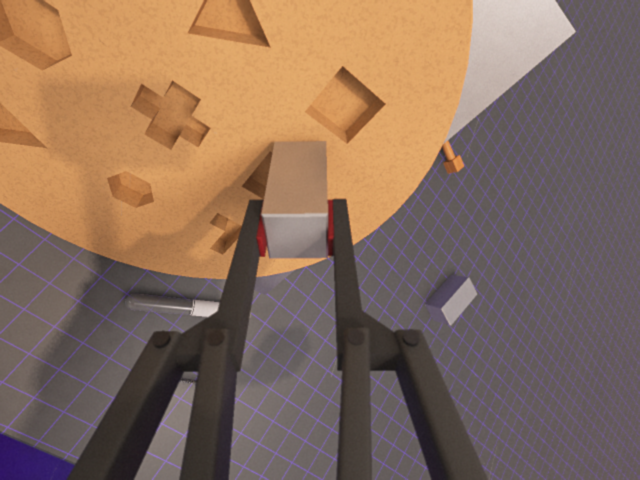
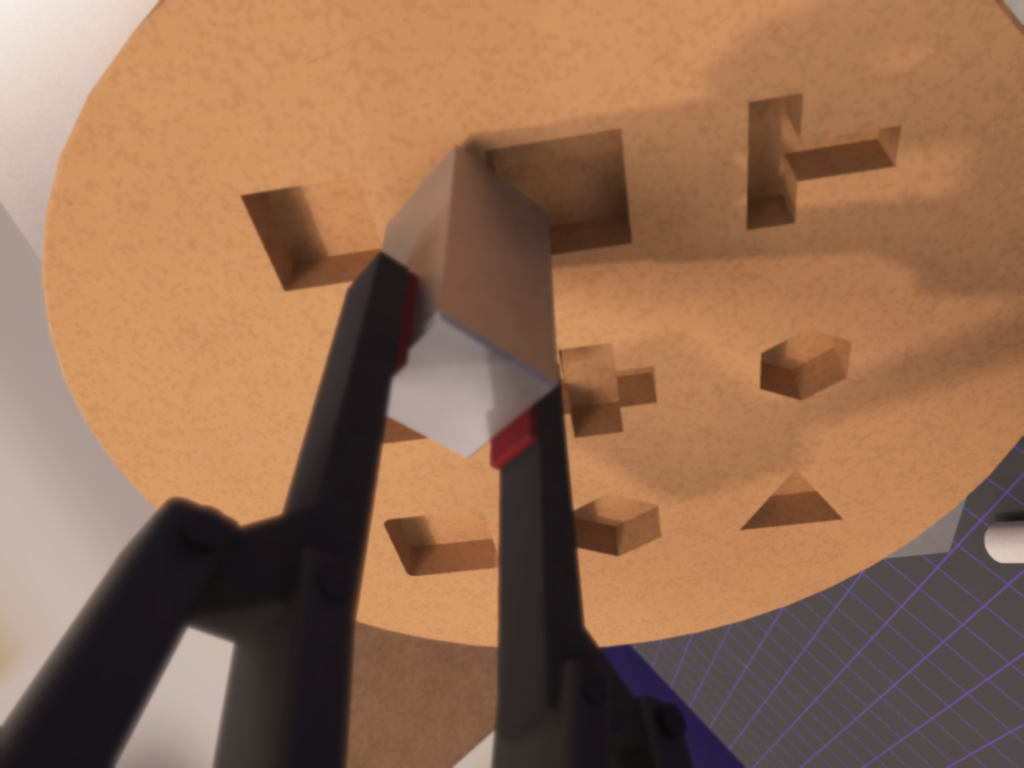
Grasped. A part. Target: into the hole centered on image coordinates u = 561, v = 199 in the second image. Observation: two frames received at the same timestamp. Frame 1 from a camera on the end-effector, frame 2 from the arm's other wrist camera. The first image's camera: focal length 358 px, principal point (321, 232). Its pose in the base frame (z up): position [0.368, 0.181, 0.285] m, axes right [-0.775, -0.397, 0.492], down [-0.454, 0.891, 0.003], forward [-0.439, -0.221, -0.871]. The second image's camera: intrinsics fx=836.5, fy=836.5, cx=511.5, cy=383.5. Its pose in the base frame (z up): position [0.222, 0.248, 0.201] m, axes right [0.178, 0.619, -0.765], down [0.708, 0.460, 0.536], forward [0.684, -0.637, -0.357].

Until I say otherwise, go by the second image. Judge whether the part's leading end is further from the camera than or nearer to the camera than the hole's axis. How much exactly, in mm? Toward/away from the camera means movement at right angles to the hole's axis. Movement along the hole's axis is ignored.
Further, 2.3 mm
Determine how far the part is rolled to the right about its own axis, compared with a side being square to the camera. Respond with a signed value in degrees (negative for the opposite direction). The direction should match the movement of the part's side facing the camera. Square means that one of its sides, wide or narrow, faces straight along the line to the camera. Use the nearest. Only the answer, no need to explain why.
34
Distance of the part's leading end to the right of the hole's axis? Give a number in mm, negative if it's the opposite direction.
-19.7
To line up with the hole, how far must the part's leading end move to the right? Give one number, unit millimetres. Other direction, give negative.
19.7
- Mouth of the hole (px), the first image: (277, 183)
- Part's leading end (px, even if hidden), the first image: (301, 162)
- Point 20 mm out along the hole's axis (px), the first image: (273, 208)
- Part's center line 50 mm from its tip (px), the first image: (296, 233)
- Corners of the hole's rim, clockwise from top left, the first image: (270, 151), (314, 180), (284, 211), (241, 186)
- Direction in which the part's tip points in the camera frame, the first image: [0.00, -0.70, 0.72]
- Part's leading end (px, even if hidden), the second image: (467, 216)
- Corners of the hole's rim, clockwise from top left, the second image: (483, 150), (621, 128), (632, 243), (508, 261)
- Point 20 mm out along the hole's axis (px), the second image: (565, 254)
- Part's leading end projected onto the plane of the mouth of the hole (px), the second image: (467, 209)
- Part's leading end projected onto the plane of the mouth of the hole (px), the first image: (302, 159)
